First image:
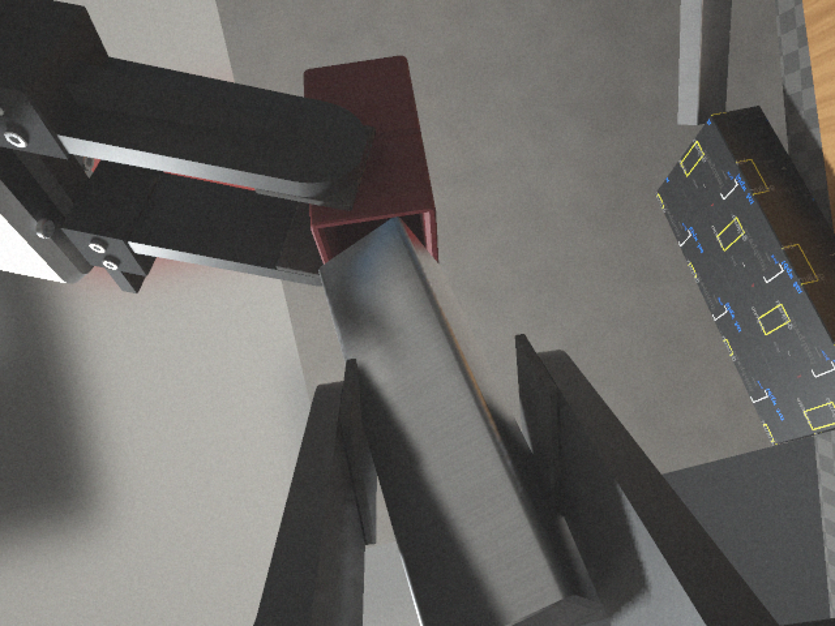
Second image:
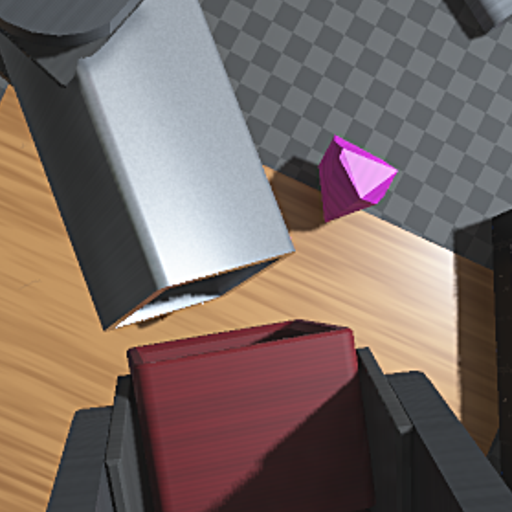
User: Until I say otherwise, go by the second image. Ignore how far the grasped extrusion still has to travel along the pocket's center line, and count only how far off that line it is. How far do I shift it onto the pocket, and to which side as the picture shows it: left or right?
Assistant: 3 mm to the right

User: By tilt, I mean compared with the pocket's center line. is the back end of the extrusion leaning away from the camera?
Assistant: yes

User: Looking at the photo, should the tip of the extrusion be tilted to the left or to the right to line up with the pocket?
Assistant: To the left.

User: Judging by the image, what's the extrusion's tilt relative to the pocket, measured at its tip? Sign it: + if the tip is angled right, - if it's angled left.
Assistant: 12°
